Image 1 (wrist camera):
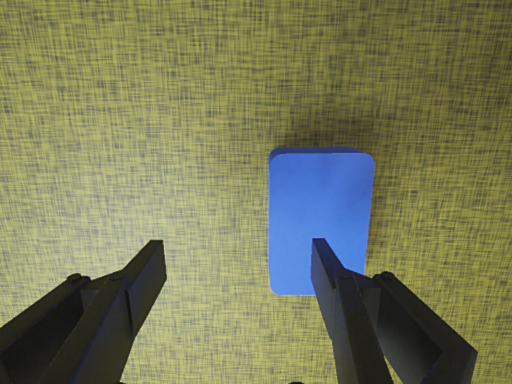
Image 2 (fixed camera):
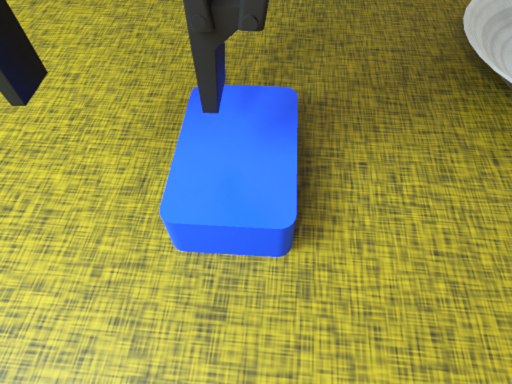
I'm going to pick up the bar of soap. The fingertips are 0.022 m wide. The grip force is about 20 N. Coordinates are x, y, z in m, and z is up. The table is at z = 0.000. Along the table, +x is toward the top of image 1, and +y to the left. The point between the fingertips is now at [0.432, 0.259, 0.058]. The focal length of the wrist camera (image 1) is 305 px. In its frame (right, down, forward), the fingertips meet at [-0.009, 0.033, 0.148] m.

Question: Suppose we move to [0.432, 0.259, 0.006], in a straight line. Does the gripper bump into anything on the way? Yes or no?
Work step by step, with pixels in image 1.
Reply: Path of the gripper's tip: [238, 259] to [242, 220]
Height above the table: 0.058 m to 0.006 m
After 0.032 m, a finger hits the bar of soap at [313, 215].
Answer: Yes

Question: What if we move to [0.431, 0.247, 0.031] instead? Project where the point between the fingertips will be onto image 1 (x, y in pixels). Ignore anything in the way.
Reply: [261, 238]

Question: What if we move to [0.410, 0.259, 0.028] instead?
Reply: [241, 268]
